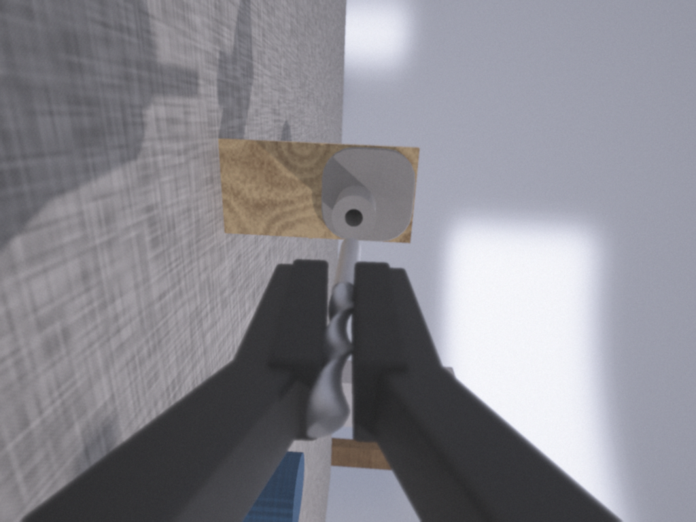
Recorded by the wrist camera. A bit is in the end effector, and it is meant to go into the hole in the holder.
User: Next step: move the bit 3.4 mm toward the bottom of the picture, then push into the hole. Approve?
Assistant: No. That move goes the wrong way. Shift the bit 3.4 mm toward the top of the picture. Then guide it straight in.
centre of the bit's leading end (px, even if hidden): (350, 246)
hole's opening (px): (353, 217)
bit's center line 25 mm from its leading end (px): (346, 281)
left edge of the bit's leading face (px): (342, 246)
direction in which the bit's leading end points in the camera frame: [0.05, -0.37, 0.93]
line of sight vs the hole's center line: 14.0 deg

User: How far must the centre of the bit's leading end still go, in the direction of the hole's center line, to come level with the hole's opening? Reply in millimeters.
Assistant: Can't tell exactly from nearly end-on: roughly 11 to 26 mm. A look from the side would settle it.
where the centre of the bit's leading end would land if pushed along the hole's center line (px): (353, 227)
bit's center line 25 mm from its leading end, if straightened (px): (346, 278)
